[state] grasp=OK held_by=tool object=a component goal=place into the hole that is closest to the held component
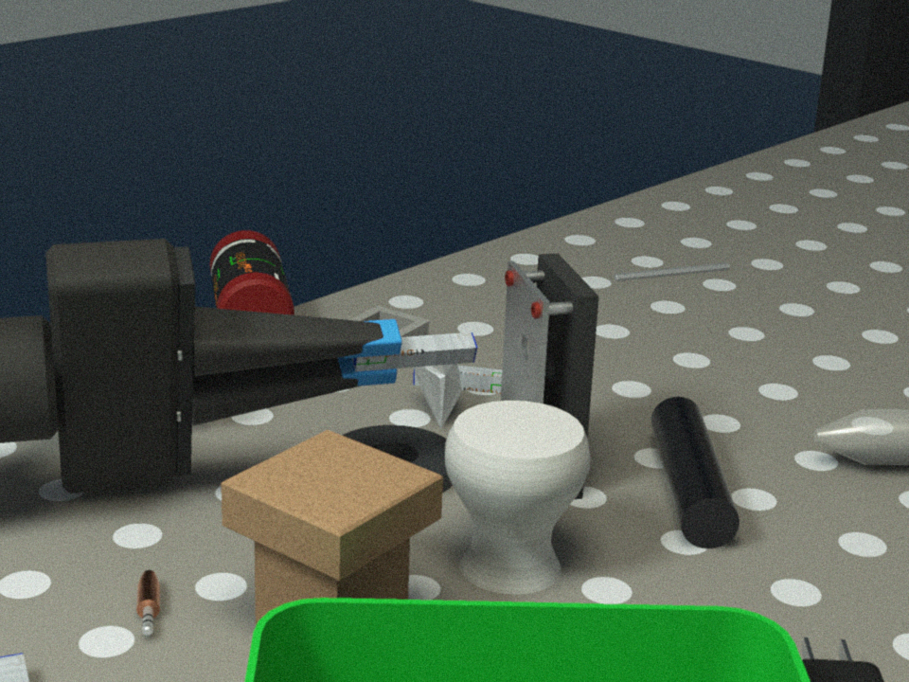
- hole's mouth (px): (525, 347)
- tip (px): (473, 347)
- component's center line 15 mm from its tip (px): (437, 350)
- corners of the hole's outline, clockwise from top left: (522, 333), (529, 341), (527, 362), (521, 353)
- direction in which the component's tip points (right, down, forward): [0.96, -0.07, 0.26]
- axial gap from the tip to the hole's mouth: 20.6 mm
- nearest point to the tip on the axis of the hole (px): (476, 351)
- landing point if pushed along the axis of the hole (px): (522, 343)
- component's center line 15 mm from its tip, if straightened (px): (437, 350)
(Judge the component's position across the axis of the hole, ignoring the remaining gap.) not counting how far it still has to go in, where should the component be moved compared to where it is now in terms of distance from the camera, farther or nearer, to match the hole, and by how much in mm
nearer, 3.5 mm
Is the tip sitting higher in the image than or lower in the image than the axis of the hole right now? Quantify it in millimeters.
1.7 mm higher
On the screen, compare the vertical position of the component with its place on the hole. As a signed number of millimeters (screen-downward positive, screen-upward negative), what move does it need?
+1.7 mm
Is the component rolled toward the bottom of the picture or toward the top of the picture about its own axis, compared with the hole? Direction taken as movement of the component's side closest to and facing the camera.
down
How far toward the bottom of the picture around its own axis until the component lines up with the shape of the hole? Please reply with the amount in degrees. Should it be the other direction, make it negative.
-22
